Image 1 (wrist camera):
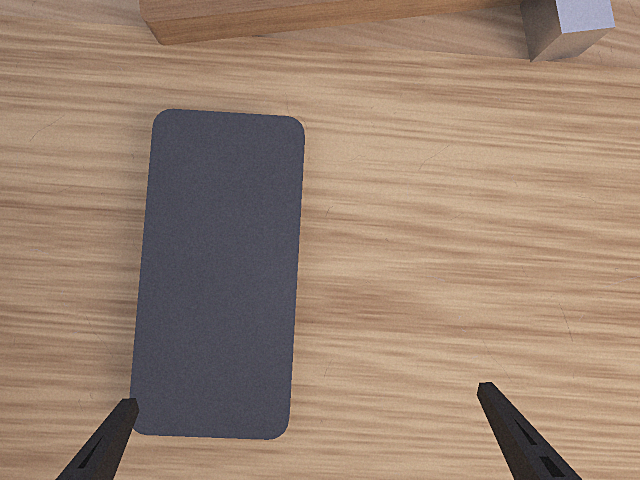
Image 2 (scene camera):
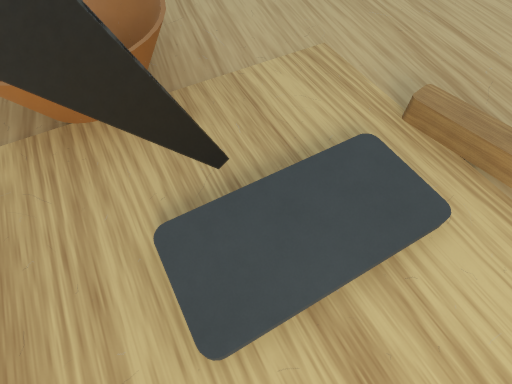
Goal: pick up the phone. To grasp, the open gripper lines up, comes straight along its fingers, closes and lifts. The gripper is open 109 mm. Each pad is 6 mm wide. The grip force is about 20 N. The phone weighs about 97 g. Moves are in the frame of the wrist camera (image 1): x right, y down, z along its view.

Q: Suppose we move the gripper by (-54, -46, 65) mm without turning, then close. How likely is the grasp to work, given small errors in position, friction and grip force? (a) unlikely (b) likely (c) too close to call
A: a

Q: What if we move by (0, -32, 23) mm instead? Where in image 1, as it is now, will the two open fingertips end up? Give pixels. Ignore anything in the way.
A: (166, 291) and (453, 281)

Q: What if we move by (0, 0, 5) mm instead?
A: (144, 397) and (471, 383)

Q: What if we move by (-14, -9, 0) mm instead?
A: (94, 376) and (436, 362)

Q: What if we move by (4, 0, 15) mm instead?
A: (168, 386) and (472, 373)

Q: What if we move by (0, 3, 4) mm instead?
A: (143, 408) and (472, 392)

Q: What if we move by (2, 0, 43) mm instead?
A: (190, 361) and (442, 351)

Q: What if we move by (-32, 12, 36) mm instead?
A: (100, 396) and (366, 384)
